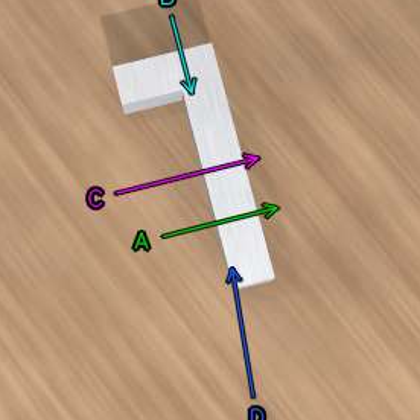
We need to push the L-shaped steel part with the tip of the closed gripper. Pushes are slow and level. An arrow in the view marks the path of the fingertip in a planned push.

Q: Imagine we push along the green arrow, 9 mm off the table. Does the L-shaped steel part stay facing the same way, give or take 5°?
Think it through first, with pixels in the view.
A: The push goes from (162, 236) to (276, 207).
In the view, it goes mostly right.
The center of mass is at (206, 149).
The push's line passes below the center of mass.
Pushing right, below the center of mass, turns it counterclockwise.
Answer: No
